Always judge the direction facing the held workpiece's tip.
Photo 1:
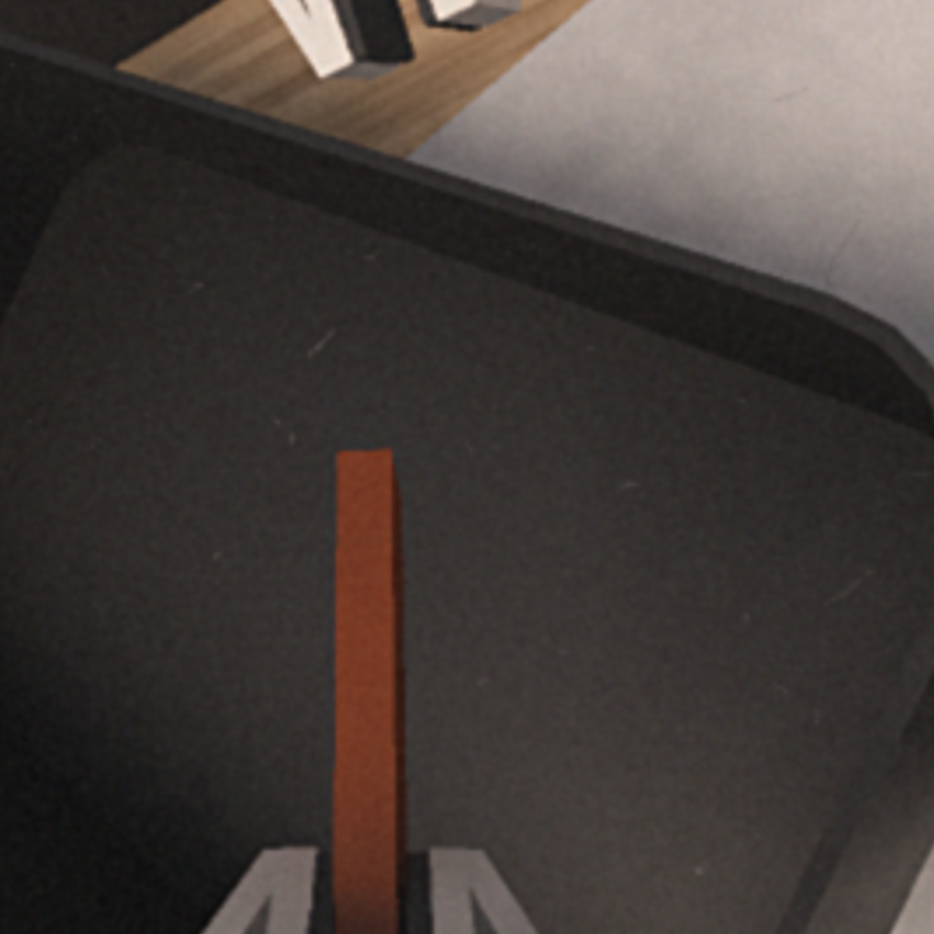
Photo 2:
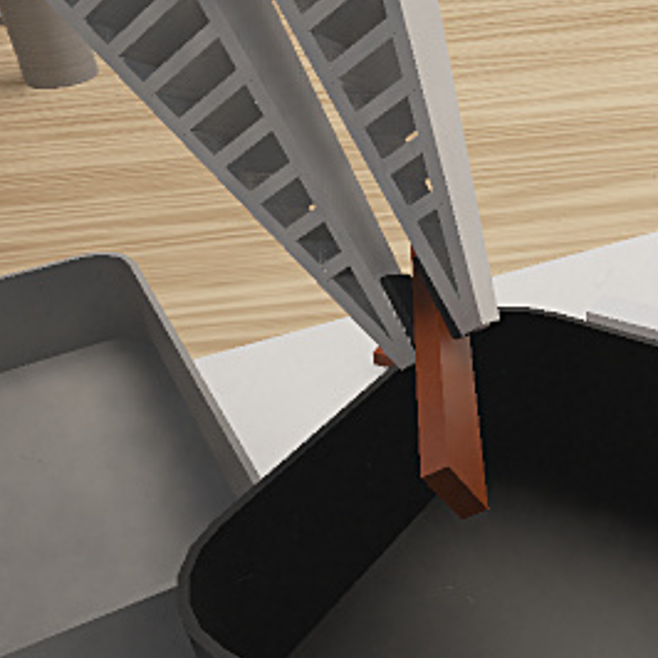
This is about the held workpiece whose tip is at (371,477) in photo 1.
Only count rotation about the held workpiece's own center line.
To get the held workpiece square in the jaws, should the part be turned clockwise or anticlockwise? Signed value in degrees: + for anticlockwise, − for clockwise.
5
